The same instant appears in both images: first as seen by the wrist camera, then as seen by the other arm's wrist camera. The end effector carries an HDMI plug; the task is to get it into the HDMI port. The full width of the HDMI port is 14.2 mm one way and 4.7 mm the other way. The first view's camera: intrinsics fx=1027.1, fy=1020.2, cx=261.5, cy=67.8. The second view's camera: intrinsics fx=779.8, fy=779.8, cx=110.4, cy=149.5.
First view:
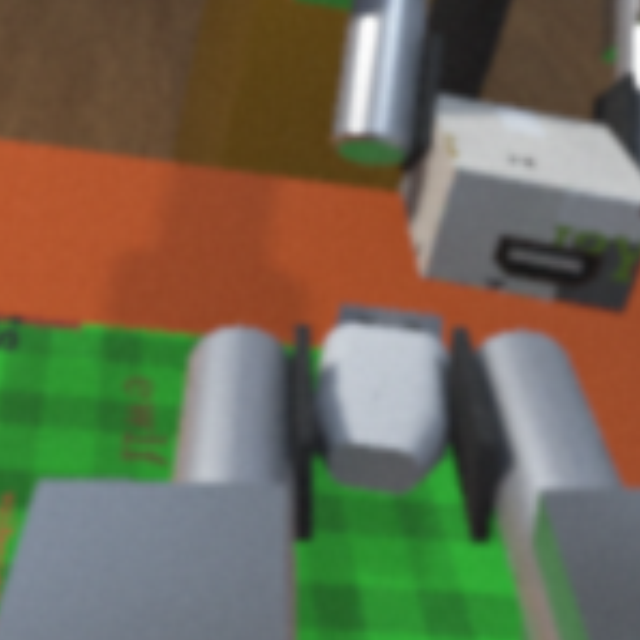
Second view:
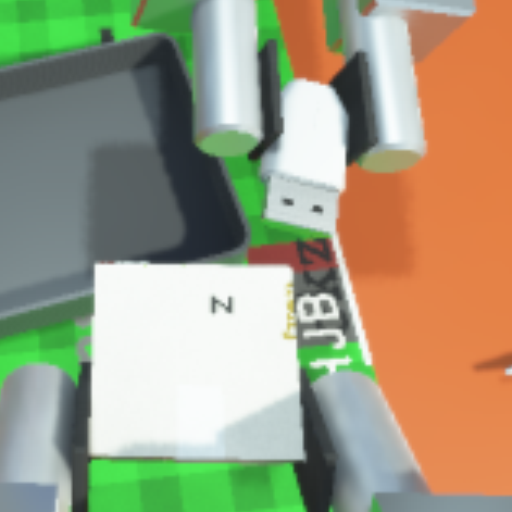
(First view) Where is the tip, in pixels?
(390, 322)
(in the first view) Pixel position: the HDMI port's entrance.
(546, 263)
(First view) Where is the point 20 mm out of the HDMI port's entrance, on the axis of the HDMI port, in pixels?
(583, 341)
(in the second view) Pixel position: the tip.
(295, 229)
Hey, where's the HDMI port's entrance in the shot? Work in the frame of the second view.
(176, 282)
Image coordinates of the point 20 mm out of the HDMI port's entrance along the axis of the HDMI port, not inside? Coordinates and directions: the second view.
(175, 178)
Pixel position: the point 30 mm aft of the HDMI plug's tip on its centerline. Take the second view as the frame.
(309, 93)
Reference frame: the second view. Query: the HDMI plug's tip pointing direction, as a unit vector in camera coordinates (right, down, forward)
[-0.19, 0.90, -0.39]
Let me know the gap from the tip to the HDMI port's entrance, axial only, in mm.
13 mm
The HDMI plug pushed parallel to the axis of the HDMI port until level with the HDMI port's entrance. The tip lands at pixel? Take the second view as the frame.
(300, 295)
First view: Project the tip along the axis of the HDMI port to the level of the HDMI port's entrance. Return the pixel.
(381, 274)
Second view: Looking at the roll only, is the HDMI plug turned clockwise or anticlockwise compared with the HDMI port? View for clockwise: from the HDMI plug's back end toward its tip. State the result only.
Anticlockwise
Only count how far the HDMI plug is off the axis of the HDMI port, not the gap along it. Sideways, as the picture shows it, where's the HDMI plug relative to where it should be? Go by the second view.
Too far right
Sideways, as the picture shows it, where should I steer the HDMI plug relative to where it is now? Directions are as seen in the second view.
Further left
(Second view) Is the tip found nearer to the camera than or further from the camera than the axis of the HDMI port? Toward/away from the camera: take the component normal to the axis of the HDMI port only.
Further
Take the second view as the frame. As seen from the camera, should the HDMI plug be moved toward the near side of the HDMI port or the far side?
near
